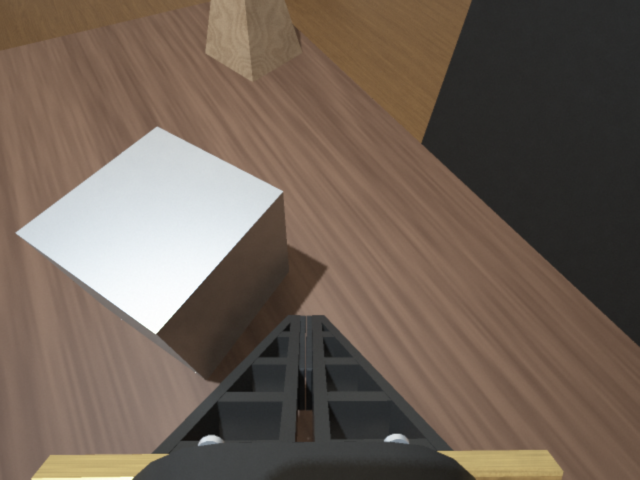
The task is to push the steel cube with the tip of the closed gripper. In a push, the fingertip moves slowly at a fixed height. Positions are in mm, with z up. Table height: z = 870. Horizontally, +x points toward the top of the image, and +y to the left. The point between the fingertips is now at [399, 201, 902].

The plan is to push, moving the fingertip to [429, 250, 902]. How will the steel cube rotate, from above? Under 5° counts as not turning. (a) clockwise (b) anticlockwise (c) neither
c

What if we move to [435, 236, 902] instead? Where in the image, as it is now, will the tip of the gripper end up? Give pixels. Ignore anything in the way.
[225, 249]

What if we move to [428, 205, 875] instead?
[299, 291]

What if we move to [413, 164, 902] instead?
[399, 299]

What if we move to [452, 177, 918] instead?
[366, 197]

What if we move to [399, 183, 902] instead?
[355, 333]

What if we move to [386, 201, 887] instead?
[305, 377]

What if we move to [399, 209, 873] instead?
[288, 353]
